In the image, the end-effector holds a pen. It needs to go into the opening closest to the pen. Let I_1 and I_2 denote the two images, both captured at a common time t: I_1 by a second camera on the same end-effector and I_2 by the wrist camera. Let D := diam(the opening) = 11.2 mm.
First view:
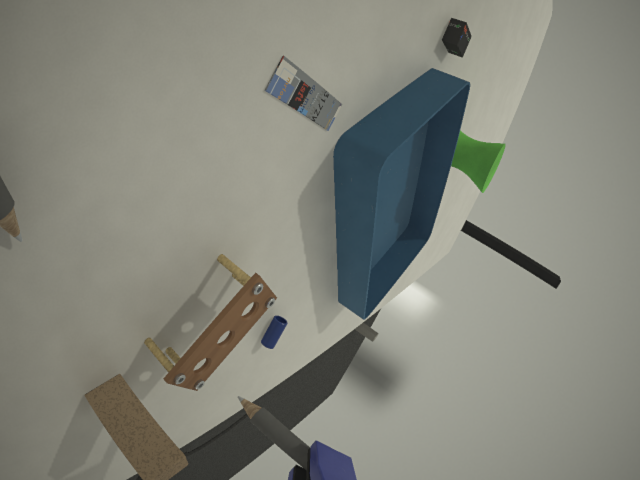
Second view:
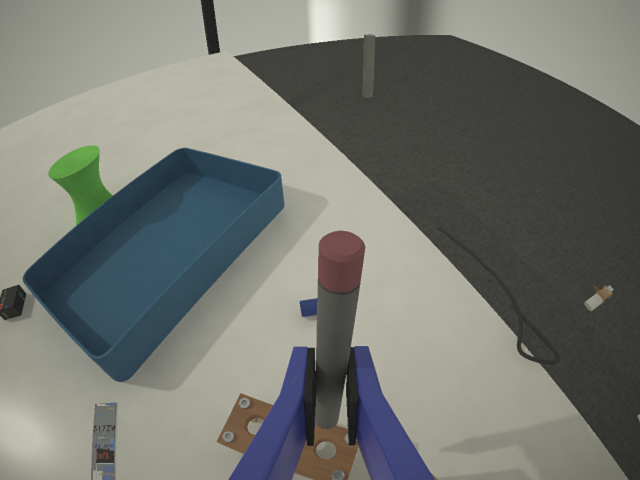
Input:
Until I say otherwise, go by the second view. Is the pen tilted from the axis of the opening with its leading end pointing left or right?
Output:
Left

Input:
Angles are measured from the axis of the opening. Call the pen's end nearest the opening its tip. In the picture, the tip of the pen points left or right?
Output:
left

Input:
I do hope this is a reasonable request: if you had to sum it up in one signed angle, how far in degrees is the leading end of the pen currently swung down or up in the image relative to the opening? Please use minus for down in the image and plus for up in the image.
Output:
-4°

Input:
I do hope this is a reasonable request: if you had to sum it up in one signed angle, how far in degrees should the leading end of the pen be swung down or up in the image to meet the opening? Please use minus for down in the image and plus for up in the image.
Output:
+4°

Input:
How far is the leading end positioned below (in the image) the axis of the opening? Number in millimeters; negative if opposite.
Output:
-5.0
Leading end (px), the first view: [238, 396]
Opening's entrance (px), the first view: [202, 366]
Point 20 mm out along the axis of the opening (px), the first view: [226, 391]
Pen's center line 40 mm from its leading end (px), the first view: [293, 446]
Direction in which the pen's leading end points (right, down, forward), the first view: [-0.76, -0.55, 0.35]
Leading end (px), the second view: [325, 429]
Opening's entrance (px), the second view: [326, 449]
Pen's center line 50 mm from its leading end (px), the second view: [329, 384]
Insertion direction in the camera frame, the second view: [0.03, 0.72, 0.69]
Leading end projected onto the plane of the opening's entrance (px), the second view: [326, 440]
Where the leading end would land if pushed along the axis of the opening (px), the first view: [207, 366]

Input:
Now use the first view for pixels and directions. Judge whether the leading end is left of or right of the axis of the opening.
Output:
Right
